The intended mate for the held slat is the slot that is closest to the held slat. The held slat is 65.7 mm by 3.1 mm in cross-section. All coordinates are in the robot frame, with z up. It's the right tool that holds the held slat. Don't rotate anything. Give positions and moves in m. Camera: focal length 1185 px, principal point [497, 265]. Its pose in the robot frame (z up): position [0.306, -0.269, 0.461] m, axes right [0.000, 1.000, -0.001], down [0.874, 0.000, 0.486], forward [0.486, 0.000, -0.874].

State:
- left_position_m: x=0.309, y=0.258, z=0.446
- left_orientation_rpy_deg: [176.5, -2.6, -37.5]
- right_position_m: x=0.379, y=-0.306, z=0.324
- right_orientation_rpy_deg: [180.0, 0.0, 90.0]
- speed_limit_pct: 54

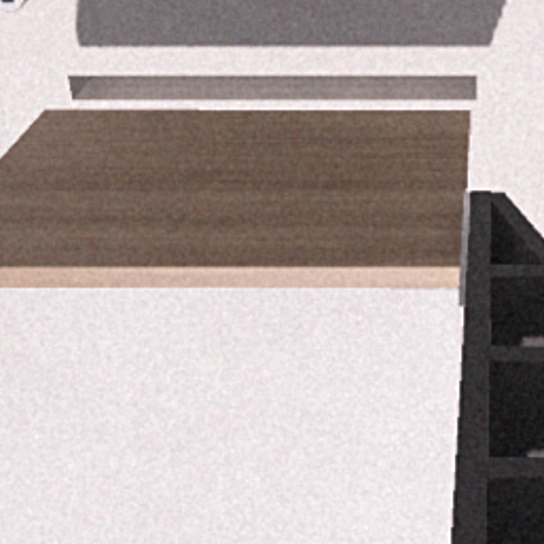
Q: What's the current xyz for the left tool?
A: x=0.309, y=0.258, z=0.446

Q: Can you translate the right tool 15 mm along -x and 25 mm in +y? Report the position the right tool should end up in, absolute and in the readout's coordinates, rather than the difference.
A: x=0.364, y=-0.281, z=0.324

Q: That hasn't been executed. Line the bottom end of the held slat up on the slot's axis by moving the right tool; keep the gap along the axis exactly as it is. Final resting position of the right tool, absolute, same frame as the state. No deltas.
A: x=0.379, y=-0.306, z=0.324
